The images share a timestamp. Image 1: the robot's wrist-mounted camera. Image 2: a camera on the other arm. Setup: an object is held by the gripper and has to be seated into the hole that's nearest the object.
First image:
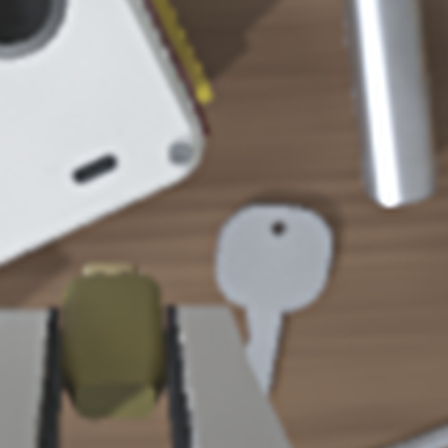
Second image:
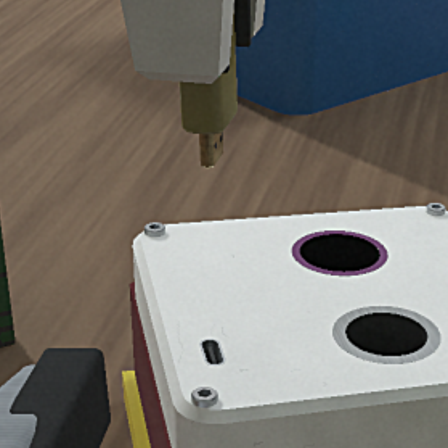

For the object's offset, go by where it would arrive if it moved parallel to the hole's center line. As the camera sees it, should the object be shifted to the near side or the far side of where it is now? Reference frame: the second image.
the far side

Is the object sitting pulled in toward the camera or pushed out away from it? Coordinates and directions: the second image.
Pulled in toward the camera, 2.0 mm.

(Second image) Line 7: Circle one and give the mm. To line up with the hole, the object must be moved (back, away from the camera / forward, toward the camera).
Back, away from the camera, 2.0 mm

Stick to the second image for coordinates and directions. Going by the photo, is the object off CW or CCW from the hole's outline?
It's off 25° CW.

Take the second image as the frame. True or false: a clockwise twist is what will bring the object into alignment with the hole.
False

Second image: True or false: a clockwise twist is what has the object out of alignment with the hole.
True
